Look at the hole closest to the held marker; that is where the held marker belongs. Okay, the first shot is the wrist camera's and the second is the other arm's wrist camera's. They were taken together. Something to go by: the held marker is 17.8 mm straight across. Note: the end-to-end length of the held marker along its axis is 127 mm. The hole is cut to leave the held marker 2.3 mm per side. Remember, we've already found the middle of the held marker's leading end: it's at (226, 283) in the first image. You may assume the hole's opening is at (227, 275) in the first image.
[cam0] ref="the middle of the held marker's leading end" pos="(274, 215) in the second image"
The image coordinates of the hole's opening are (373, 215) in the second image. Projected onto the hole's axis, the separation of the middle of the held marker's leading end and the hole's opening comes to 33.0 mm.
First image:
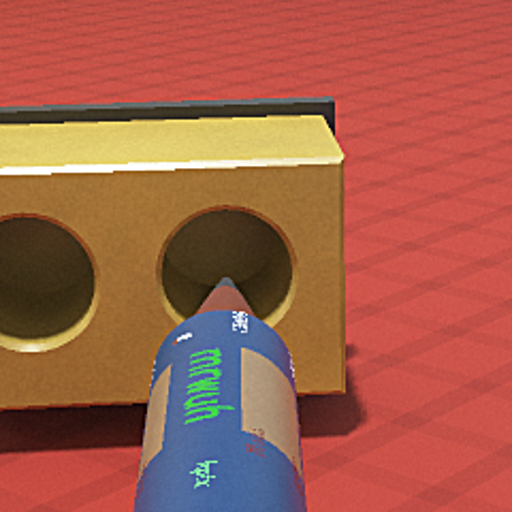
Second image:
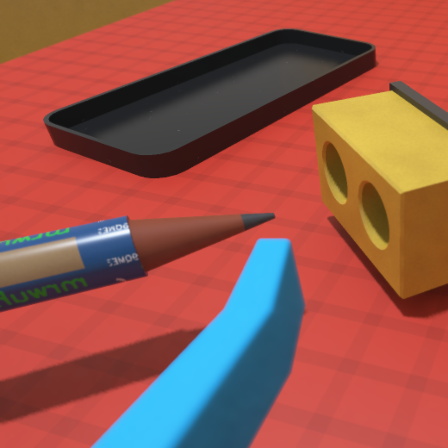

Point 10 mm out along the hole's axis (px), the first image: (230, 293)
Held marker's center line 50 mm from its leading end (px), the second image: (97, 255)
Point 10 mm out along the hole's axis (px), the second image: (346, 223)
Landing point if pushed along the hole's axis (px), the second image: (370, 190)
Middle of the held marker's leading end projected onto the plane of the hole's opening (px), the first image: (215, 224)

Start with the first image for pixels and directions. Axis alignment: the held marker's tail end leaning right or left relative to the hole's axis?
Left

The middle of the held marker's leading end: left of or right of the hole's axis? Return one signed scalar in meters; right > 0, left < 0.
-0.0004

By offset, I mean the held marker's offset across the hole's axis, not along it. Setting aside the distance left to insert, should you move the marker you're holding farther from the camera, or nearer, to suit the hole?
Farther
